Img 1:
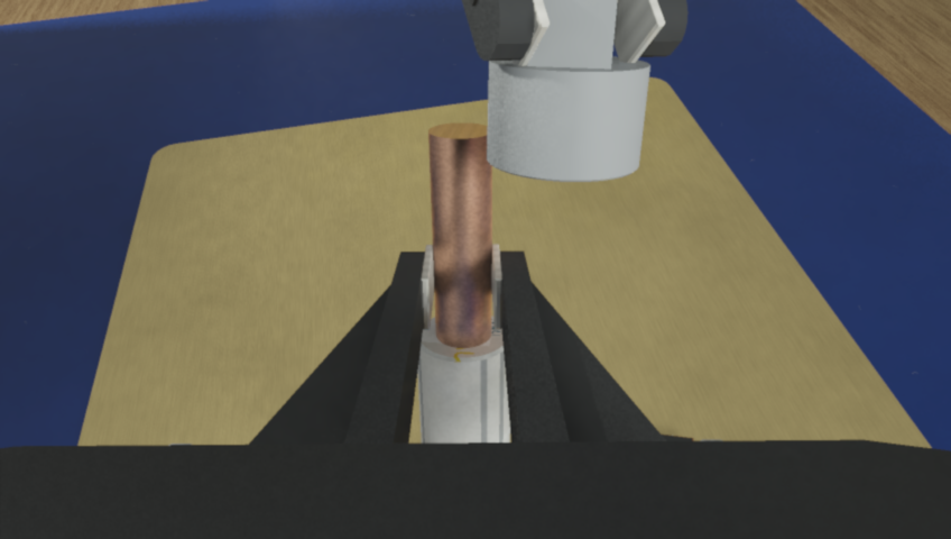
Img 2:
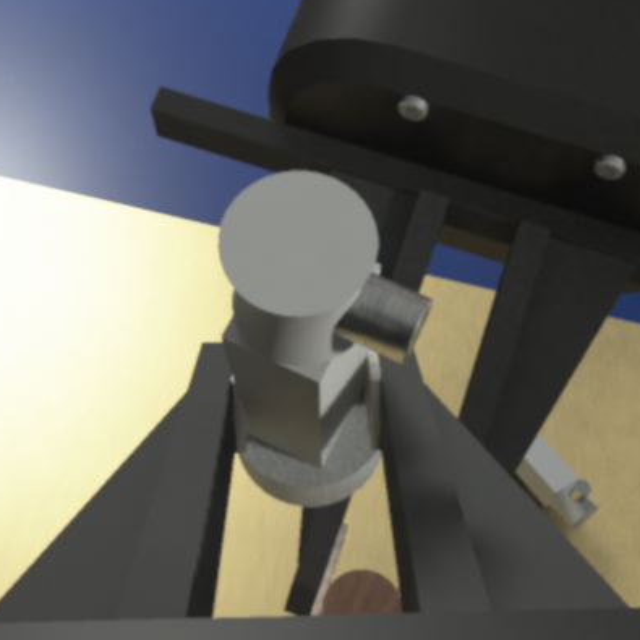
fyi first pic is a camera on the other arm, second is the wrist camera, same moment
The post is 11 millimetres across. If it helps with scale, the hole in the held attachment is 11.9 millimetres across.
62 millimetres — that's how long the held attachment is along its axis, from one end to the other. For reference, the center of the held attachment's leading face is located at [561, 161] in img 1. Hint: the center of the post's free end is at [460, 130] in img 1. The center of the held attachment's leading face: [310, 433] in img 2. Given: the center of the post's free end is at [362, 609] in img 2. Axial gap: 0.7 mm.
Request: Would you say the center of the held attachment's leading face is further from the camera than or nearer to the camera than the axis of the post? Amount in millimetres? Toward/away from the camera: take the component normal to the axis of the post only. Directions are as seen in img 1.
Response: Nearer, 20.4 mm
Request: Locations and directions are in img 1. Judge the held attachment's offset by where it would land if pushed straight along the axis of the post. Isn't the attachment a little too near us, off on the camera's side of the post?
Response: Yes
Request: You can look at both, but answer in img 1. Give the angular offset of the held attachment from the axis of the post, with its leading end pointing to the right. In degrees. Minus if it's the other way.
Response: -1.3
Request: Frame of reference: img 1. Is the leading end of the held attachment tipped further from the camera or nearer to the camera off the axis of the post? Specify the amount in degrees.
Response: Nearer, 2.6°
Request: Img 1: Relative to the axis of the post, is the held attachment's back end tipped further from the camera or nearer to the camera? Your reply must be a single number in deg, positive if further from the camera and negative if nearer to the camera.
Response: 2.6
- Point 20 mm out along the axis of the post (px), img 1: [458, 5]
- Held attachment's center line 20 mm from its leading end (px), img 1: [572, 12]
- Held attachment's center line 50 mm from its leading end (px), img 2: [301, 298]
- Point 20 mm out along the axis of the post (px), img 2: [374, 589]
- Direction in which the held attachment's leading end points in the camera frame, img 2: [0.00, 0.32, 0.95]
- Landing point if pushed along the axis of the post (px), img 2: [310, 434]
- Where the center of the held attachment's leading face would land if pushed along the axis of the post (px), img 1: [561, 166]
